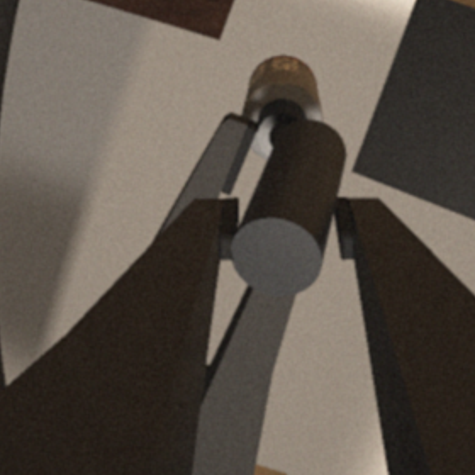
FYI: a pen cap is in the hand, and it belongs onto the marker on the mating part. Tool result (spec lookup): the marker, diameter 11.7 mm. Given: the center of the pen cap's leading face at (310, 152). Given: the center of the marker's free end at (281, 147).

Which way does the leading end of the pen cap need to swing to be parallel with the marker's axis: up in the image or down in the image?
down

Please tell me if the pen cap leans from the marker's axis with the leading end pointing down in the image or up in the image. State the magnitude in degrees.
11 degrees up

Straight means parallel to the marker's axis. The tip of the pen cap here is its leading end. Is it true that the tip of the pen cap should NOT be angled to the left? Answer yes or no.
no

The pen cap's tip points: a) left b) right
b

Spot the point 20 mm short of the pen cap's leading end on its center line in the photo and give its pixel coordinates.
(294, 201)

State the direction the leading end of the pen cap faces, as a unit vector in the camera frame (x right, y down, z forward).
[0.14, -0.40, 0.90]

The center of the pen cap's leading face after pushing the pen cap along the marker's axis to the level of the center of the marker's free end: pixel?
(309, 146)

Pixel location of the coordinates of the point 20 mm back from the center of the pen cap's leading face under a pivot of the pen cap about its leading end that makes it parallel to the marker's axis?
(314, 181)
